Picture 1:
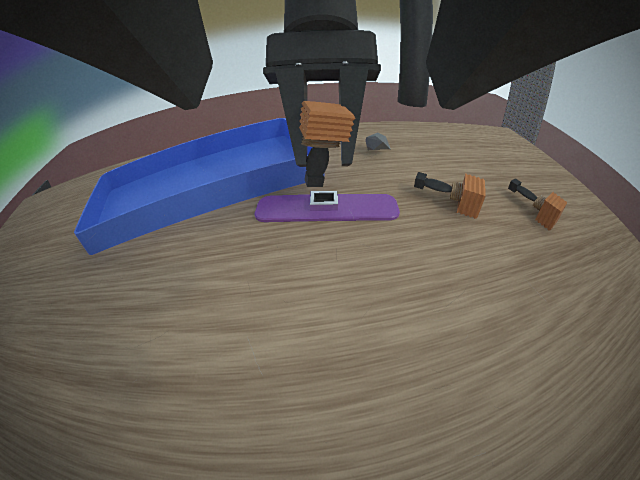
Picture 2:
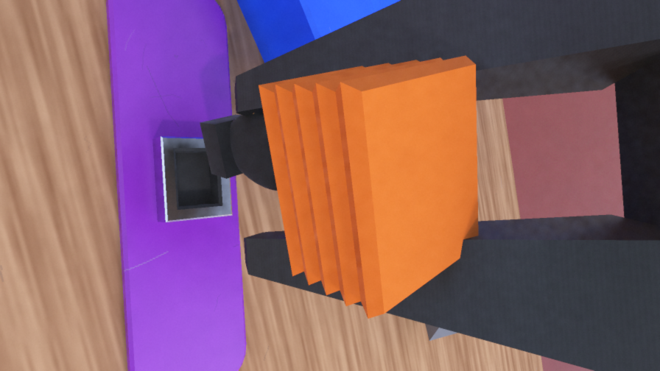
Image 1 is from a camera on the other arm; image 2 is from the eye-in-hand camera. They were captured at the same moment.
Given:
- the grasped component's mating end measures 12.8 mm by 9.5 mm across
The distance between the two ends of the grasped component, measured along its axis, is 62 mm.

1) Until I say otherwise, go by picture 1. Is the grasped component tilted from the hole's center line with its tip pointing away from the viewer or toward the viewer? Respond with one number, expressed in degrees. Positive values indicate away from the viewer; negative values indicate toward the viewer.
0
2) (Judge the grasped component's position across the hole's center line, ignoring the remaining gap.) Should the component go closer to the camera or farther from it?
Closer
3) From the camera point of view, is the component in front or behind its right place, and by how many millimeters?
Behind, 2 mm
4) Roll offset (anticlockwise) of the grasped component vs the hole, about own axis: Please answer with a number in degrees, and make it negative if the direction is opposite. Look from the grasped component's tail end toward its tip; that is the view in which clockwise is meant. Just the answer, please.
+15
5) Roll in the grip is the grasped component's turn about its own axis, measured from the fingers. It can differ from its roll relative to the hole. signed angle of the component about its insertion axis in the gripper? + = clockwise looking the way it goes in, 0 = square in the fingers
-15°
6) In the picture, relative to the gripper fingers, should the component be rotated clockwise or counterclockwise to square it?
It should be rotated clockwise.
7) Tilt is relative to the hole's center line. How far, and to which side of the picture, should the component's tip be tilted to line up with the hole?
12° to the right
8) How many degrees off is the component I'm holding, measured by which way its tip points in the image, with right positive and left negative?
-12°
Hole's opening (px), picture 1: [323, 197]
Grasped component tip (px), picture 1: [313, 183]
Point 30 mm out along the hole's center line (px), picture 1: [322, 163]
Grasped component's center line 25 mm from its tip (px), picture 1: [318, 155]
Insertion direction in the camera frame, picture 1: [0.03, 0.72, 0.69]
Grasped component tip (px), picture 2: [222, 143]
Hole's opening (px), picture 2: [199, 177]
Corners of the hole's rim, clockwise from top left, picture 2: [176, 150], [216, 150], [220, 203], [179, 206]
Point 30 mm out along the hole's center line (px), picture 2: [256, 170]
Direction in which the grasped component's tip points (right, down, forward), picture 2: [-0.65, -0.15, 0.75]
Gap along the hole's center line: 12 mm
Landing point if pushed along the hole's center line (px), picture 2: [202, 148]
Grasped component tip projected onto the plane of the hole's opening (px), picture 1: [314, 196]
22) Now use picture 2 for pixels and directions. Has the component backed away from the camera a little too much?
Yes
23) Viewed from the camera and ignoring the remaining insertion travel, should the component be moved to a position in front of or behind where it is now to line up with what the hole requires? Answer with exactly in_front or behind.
in_front
